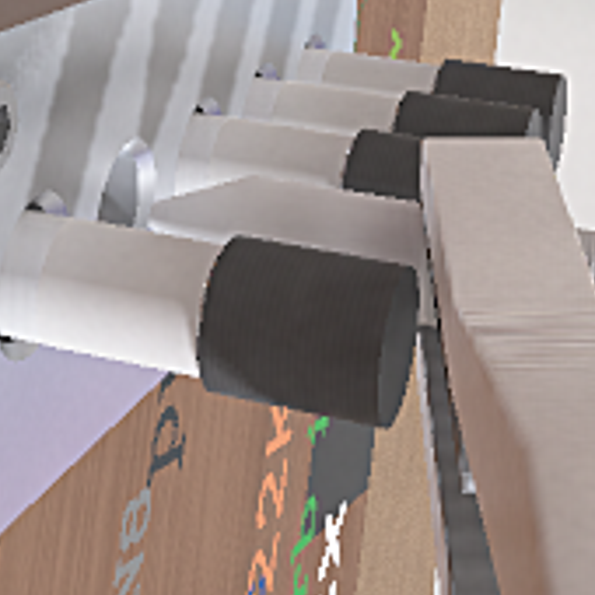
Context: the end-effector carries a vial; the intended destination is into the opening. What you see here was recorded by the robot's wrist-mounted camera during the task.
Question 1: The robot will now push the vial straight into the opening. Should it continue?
Yes. It's lined up and straight, so slide it straight in.
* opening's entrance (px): x=126, y=212
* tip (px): x=154, y=214
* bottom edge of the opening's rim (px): x=114, y=274
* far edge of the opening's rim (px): x=147, y=216
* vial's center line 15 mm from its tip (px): x=335, y=247
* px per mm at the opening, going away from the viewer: 4.6
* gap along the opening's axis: 2.2 mm
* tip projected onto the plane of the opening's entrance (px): x=128, y=210
